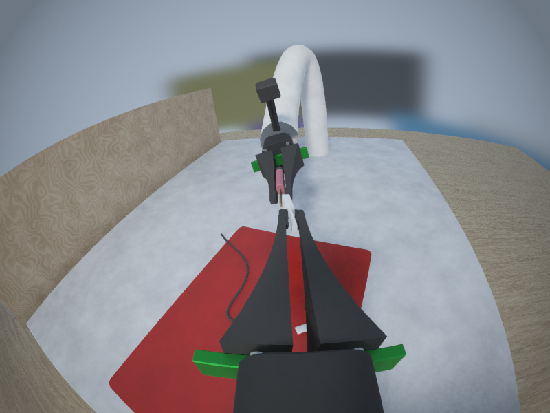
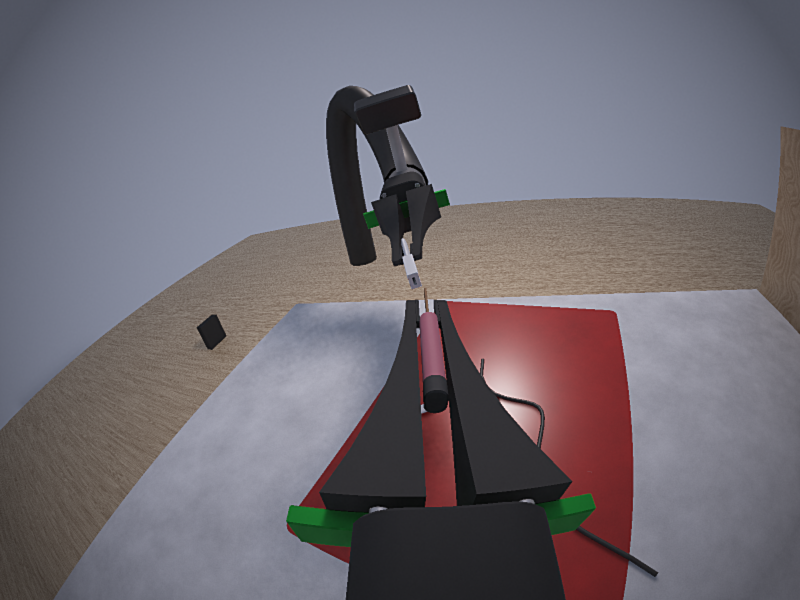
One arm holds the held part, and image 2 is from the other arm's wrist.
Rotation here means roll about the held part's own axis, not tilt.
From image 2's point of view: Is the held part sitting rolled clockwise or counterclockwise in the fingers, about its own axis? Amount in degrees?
Clockwise, 0.3 deg

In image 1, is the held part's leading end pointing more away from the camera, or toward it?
Away

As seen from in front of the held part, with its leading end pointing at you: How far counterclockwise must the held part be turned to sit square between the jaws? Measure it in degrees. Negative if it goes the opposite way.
0.3
